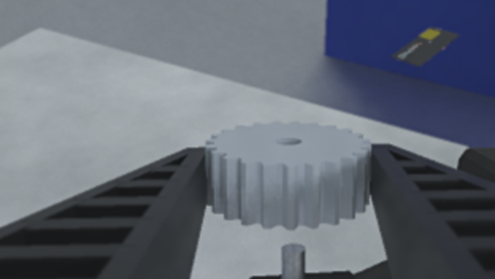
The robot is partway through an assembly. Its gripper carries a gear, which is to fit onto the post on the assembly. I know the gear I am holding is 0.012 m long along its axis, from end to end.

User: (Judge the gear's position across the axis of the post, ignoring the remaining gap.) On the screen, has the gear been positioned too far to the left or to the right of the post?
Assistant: It has been positioned too far to the left.

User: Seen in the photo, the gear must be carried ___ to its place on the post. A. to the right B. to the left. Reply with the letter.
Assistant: A

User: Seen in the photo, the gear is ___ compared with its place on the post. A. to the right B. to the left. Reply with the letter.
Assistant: B
